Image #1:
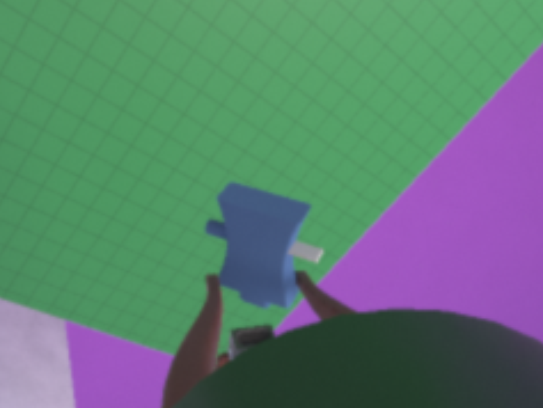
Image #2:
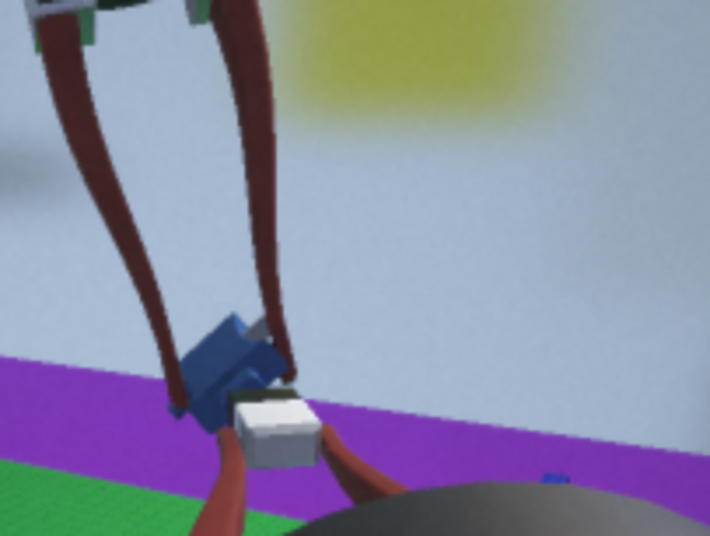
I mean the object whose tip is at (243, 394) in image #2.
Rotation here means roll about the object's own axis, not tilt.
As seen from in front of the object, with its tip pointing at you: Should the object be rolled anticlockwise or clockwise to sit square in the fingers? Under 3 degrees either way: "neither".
Clockwise
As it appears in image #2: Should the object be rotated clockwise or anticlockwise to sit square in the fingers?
Clockwise
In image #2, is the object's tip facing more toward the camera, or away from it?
Toward
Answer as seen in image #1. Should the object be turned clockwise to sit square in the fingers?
No
